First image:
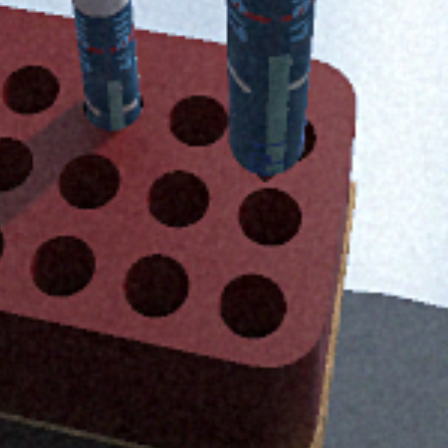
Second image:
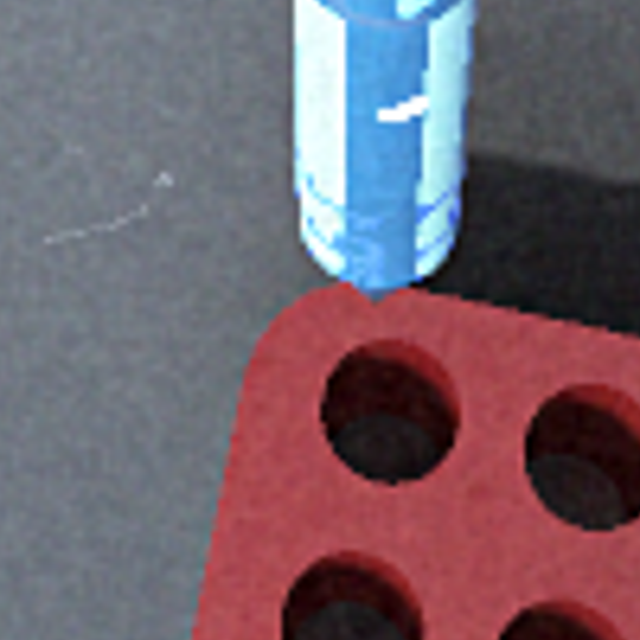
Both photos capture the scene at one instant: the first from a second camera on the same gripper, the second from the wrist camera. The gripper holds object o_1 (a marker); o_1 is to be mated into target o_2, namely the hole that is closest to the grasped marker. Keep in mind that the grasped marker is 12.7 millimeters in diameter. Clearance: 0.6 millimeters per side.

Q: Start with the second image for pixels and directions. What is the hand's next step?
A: Tilt the marker's tail end 10 degrees toward the bottom of the picture, pivoting on its leading end. Move the marker 2 mm to the right and 1 mm toward the bottom of the picture. Then guide it straight in.

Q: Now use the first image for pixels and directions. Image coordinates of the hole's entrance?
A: (252,305)

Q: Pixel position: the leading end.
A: (265,178)

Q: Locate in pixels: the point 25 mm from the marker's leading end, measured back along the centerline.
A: (266,120)

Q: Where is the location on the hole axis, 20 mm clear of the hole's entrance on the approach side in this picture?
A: (252,254)

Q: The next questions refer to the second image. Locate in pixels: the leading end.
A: (376,296)

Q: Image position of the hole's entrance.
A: (390,411)

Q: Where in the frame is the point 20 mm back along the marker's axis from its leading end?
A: (379,197)

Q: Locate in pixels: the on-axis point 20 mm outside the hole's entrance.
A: (394,373)

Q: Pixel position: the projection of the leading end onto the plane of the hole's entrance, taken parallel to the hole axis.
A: (368,398)

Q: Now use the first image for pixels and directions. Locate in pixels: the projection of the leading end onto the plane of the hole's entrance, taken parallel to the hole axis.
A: (263,311)

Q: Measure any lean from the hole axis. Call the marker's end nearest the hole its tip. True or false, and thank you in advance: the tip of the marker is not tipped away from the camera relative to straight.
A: False

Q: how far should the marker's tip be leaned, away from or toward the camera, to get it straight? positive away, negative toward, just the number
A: -10°
